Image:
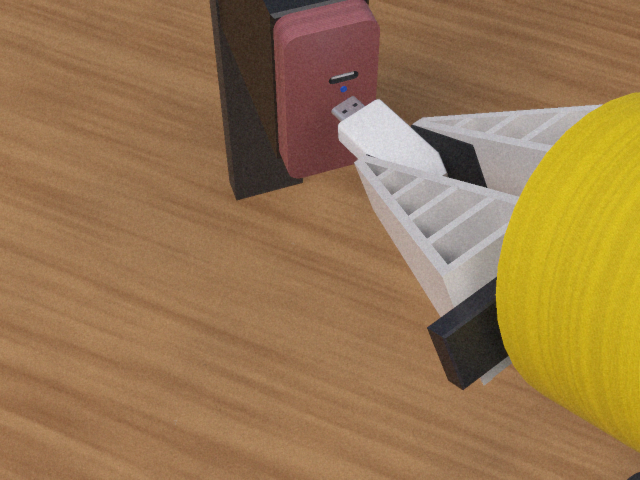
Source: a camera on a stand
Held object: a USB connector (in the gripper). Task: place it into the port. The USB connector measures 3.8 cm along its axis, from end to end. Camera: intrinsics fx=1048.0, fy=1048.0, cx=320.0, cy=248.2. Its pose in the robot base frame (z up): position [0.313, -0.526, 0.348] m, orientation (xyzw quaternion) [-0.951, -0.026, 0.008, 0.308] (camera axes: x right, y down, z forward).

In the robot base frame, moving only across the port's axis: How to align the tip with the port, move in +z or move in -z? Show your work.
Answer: Move right ≈ 3.5 mm, along [0.88, 0.36, 0.33]
Move away from the camera ≈ -0.5 mm, along [0.30, 0.12, -0.94]
z: 3.5 × 0.33 + -0.5 × -0.94 = 1.6 mm
=> +z
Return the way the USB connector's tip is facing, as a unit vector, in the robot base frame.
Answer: [-0.65, 0.76, -0.01]
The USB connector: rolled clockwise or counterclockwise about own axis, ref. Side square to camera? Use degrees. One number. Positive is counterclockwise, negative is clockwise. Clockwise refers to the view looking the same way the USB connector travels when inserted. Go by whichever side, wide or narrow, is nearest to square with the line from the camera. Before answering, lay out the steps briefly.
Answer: Across its tip, its midline runs from [331, 111] to [354, 97]
Square to the camera, that would run from [332, 115] to [352, 93]
So it's rolled about 27° clockwise
=> -27
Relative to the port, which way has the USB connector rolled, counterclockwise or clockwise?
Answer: Counterclockwise
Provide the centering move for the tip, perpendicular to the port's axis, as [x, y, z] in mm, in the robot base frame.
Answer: [2.9, 1.2, 1.6]
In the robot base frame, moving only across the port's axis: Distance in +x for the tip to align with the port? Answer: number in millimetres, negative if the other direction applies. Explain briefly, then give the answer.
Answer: Move right ≈ 3.5 mm, along [0.88, 0.36, 0.33]
Move away from the camera ≈ -0.5 mm, along [0.30, 0.12, -0.94]
x: 3.5 × 0.88 + -0.5 × 0.3 = 2.9 mm
=> 2.9
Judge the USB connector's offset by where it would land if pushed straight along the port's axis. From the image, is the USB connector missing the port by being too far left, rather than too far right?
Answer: Yes
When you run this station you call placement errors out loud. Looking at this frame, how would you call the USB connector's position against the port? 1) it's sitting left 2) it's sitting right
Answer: 1
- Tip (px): [342, 104]
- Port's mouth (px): [343, 77]
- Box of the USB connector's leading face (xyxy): [330, 95, 354, 113]
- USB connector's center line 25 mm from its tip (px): [400, 158]
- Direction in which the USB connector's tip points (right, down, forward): [-0.60, -0.64, 0.48]
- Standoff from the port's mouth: 8.1 mm
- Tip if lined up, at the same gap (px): [353, 97]
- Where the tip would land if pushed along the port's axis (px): [332, 84]
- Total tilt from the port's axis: 18 deg
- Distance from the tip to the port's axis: 3.6 mm
